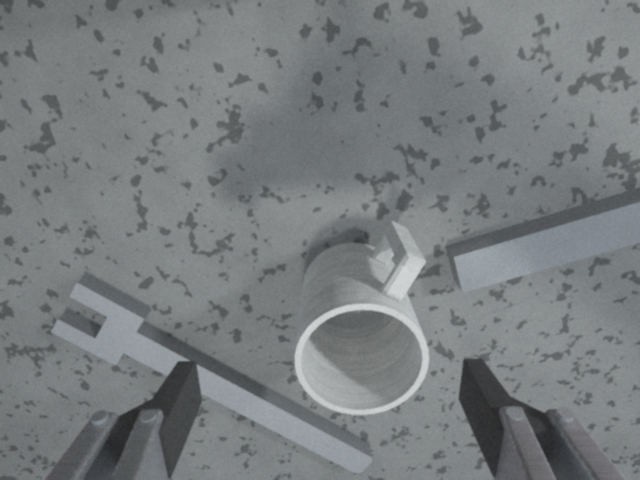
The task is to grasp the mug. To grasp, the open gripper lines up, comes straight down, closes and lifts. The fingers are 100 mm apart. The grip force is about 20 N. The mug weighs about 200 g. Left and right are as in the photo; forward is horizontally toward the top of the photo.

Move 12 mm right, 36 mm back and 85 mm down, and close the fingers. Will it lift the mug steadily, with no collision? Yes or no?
Yes
